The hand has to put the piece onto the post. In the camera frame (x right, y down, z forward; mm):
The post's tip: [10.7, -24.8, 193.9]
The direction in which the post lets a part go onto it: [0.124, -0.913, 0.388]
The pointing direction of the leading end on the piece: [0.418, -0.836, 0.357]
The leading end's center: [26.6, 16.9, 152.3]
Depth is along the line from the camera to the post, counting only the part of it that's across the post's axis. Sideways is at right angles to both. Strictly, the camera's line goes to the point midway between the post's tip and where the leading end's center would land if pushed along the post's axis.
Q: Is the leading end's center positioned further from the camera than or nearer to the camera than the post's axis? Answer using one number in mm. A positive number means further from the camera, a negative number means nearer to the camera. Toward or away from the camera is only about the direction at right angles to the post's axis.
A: -21

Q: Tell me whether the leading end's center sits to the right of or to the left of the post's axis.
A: right

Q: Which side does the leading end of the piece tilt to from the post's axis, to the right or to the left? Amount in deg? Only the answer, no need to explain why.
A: 18° right

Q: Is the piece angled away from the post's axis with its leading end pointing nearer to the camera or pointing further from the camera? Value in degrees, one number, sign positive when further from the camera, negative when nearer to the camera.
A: 1
